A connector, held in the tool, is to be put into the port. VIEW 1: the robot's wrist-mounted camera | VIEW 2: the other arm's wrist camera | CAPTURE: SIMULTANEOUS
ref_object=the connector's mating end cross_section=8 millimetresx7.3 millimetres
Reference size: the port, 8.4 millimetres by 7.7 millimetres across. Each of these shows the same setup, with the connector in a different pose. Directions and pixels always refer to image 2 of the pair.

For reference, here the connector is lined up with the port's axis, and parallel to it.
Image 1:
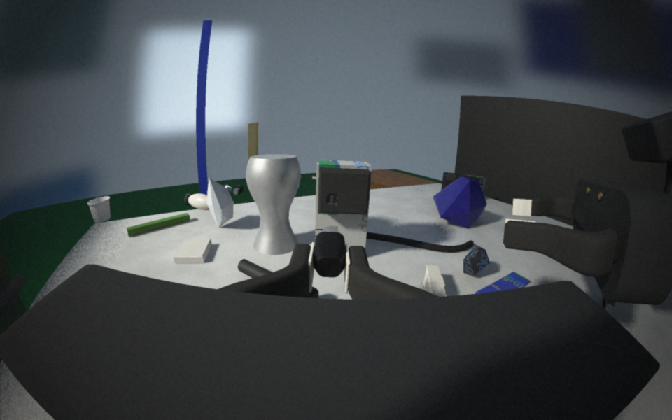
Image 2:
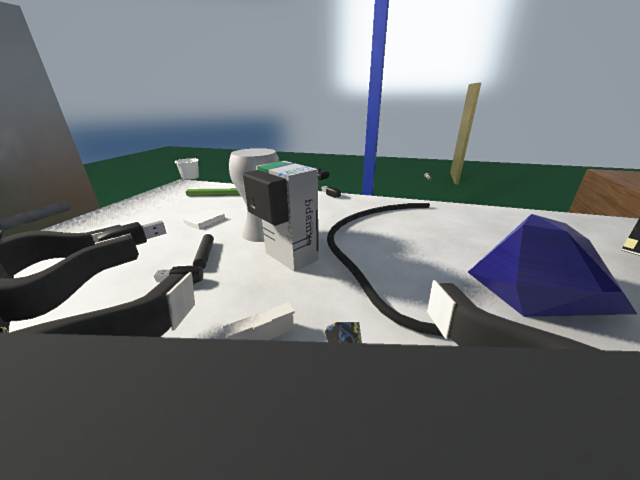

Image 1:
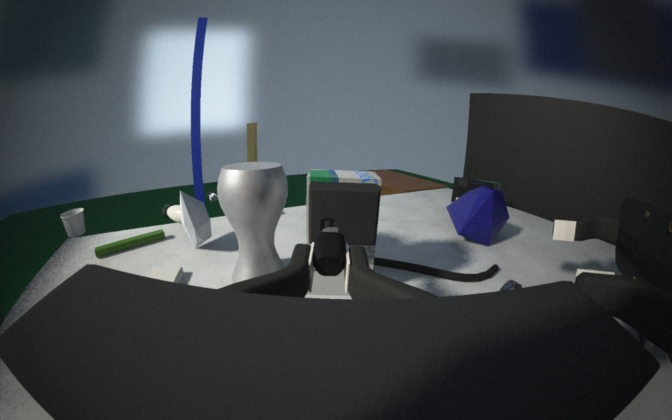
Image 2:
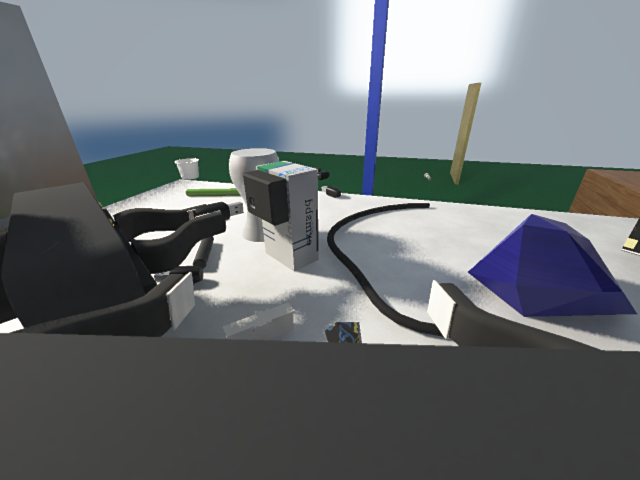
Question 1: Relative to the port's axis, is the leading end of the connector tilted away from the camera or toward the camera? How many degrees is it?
Away, 1.0°
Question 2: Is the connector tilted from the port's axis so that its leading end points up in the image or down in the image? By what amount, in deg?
Down, 2.1°
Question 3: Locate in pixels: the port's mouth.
(251, 202)
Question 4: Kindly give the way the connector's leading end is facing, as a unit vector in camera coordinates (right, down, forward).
[0.73, -0.29, 0.62]
